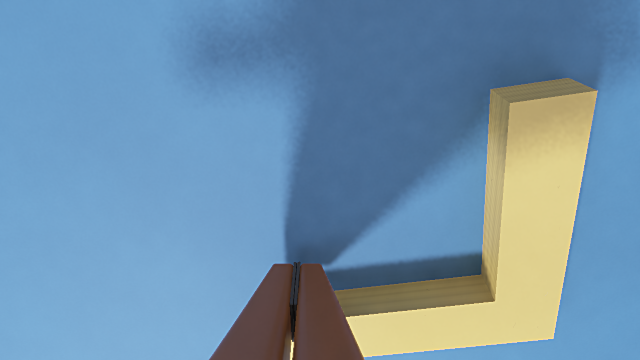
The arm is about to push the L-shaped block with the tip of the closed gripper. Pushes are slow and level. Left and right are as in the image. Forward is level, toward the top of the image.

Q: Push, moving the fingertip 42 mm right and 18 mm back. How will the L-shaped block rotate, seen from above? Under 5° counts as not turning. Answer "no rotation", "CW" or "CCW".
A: CCW

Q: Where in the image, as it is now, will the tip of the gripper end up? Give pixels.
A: (414, 317)

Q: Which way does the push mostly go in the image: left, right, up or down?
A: right

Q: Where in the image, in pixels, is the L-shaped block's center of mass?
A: (453, 274)

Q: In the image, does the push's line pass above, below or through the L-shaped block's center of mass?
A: Below it

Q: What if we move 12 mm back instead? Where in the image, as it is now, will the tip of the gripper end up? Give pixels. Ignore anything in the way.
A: (298, 305)
